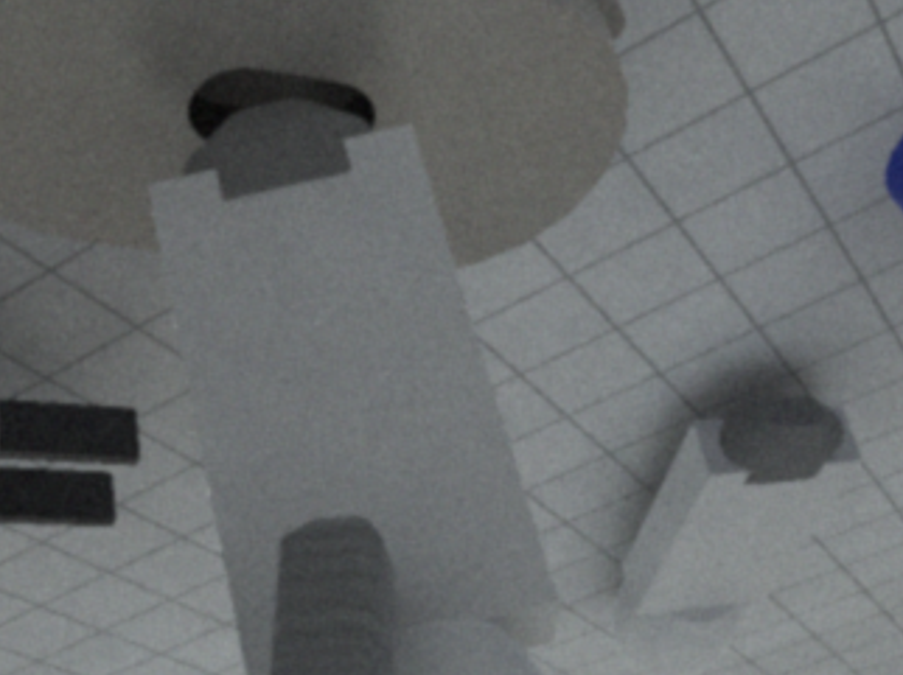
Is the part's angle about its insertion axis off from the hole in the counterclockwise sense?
Yes.
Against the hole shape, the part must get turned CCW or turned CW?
CW
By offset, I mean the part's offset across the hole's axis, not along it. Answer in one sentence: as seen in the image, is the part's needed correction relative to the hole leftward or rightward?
Its needed correction is rightward.
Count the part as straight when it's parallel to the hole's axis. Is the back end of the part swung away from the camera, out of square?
Yes
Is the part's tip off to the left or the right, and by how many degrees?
The left, 4°
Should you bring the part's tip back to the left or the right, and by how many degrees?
The right, 4°
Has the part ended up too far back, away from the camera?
No
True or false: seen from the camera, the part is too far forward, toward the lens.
True
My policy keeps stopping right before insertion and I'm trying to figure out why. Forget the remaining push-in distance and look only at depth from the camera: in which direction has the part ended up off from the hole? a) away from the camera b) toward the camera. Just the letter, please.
b
